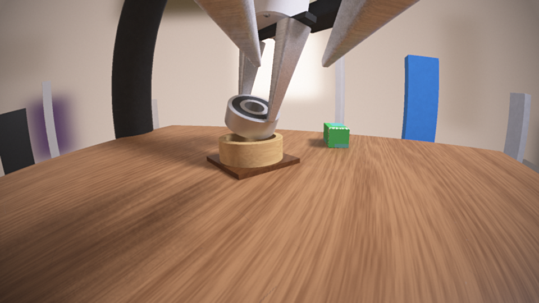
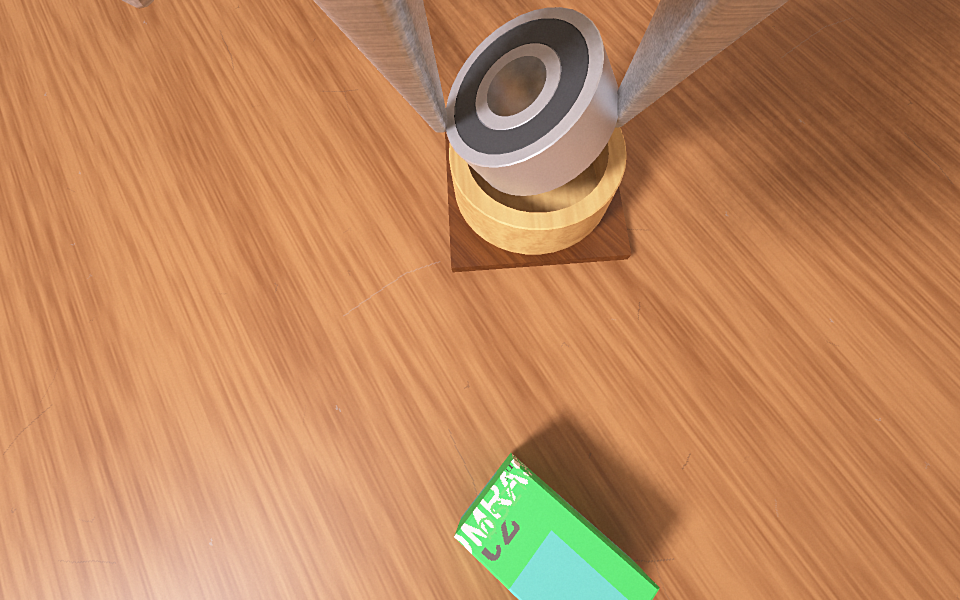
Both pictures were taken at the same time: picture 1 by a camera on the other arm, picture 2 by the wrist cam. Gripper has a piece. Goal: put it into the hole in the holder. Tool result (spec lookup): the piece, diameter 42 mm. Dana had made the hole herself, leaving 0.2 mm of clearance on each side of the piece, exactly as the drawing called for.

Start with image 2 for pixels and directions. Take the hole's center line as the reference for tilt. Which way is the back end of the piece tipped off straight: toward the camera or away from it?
The back end is tipped toward the camera.
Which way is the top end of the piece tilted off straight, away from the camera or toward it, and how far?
Toward the camera, 6.5 degrees
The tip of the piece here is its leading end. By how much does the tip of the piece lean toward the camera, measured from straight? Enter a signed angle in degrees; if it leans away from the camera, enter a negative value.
-6.5°
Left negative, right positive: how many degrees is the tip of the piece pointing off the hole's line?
27.8°
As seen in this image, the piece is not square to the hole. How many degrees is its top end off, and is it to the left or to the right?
27.8 degrees, to the left
